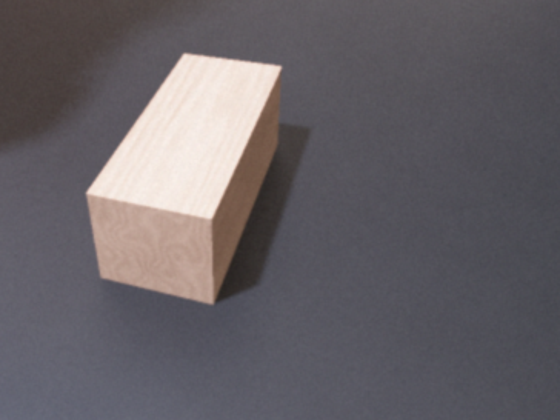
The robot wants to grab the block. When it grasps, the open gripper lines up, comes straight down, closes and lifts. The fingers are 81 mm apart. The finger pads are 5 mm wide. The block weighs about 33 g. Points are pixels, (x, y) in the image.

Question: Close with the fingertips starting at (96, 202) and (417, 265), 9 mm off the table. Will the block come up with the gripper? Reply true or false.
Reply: true
